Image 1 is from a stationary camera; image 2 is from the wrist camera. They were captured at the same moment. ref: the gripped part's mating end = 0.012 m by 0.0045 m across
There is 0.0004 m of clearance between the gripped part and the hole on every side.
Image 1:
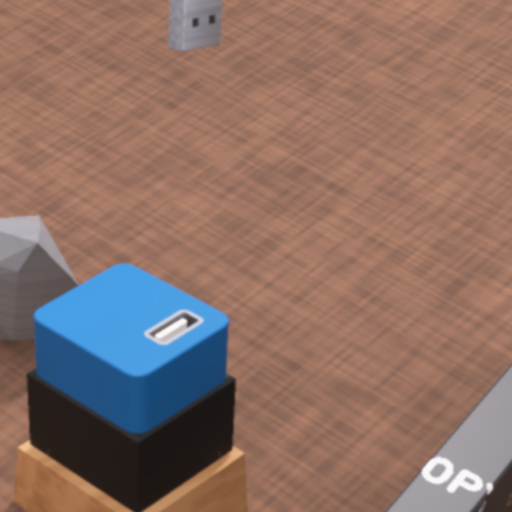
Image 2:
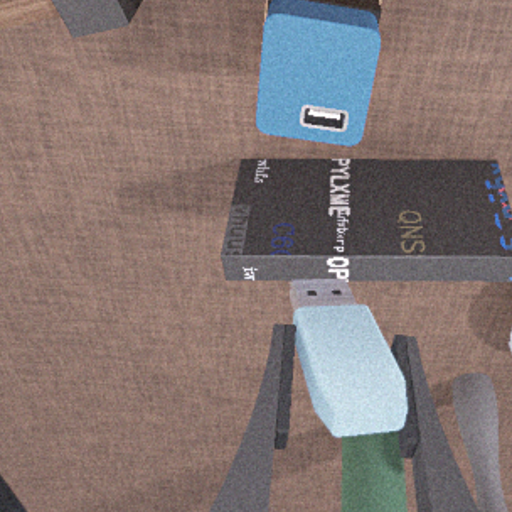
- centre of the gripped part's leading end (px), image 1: [194, 46]
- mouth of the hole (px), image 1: [173, 327]
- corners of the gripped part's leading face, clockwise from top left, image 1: [167, 49], [204, 41], [220, 44], [183, 52]
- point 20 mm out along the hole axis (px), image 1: [175, 257]
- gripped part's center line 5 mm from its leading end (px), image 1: [195, 22]
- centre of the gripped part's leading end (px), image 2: [317, 287]
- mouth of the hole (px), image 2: [324, 118]
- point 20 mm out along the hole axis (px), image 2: [323, 149]
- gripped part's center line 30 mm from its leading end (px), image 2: [354, 380]
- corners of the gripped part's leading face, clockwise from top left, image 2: [290, 279], [345, 277], [342, 295], [289, 297]
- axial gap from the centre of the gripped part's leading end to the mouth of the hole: 75.1 mm
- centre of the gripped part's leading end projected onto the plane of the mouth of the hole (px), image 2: [322, 130]
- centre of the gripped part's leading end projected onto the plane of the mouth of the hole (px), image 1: [186, 334]

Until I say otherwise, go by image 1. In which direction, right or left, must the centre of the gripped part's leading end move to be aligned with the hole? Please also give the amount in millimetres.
left, 3.1 mm

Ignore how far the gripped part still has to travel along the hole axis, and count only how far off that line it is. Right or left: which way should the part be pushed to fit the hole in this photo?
It should be pushed to the left.

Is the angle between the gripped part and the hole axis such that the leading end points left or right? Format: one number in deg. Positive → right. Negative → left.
-1

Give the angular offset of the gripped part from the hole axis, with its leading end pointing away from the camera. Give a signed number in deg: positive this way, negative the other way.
-15

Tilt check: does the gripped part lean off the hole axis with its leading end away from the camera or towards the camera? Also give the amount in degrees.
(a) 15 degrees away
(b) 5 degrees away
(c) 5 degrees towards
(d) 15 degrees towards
d

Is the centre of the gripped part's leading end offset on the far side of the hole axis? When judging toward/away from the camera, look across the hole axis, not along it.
no

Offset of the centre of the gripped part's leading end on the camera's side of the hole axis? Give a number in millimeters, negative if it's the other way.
2.8
